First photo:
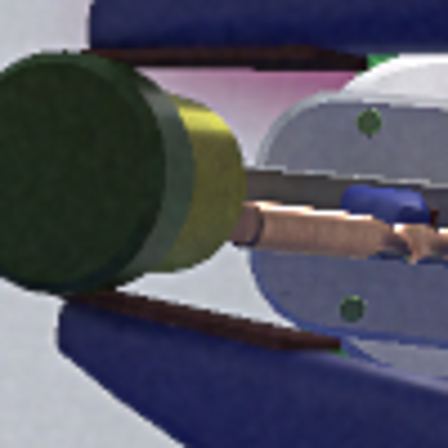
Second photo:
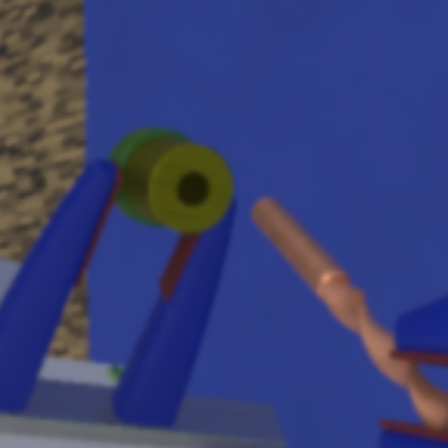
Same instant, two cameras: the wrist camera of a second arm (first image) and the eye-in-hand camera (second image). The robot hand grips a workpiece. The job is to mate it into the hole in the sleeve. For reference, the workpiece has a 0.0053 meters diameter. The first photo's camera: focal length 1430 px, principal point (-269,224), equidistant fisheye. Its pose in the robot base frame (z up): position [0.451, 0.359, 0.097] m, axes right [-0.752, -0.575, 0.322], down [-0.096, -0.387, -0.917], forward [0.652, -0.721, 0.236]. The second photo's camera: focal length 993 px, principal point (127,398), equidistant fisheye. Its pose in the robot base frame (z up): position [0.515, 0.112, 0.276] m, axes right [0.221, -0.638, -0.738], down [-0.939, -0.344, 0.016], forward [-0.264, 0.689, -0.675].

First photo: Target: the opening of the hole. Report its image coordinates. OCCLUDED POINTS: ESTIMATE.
(165,184)

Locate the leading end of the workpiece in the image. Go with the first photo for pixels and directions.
(241,224)

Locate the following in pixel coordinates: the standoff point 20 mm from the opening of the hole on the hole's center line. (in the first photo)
(238,192)

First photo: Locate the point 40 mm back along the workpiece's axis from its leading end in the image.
(413,243)

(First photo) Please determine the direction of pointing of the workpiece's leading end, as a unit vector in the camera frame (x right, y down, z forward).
[-0.83, -0.06, -0.56]

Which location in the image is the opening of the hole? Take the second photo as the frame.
(193,189)

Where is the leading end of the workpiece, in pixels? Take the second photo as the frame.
(265,210)

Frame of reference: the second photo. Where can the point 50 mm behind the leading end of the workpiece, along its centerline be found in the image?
(413,376)

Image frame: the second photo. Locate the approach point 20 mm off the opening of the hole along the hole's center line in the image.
(238,205)

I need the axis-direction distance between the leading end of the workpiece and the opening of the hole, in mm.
23 mm

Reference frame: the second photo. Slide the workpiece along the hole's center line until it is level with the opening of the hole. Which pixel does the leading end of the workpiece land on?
(210,191)

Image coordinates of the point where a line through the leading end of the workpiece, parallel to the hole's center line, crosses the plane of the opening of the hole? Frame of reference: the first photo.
(158,220)

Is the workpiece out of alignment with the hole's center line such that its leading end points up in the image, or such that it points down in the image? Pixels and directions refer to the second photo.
Up

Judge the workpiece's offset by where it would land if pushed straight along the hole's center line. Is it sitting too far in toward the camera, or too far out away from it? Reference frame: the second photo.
Too far out away from it

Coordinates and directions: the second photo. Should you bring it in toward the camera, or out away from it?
In toward the camera

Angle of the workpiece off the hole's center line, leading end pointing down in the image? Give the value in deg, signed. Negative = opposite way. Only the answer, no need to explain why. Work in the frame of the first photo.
-1

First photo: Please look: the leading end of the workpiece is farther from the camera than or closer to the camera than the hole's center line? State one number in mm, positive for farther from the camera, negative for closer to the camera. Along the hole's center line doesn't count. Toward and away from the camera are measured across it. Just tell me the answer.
0
